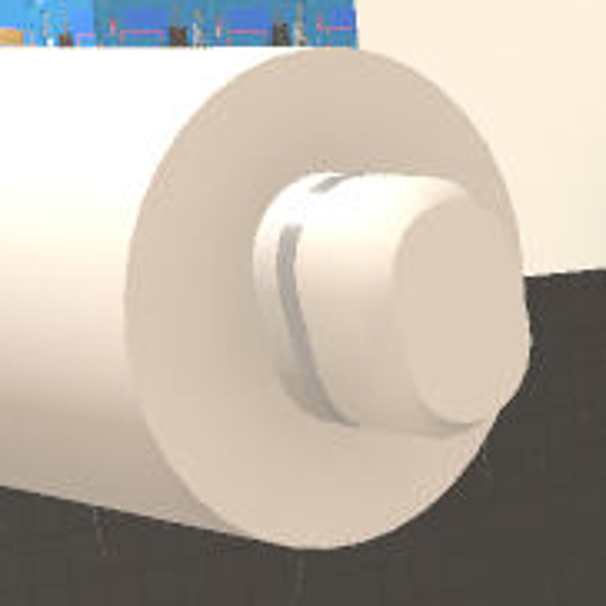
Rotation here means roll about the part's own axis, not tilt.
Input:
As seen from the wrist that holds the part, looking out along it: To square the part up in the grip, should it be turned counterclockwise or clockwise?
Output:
Counterclockwise
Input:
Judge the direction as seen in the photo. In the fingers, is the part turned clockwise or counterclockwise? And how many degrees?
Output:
20° counterclockwise
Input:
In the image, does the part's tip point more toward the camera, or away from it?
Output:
Toward
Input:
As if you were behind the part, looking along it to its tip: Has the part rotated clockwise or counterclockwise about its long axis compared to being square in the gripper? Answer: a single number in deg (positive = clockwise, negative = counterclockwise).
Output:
+20
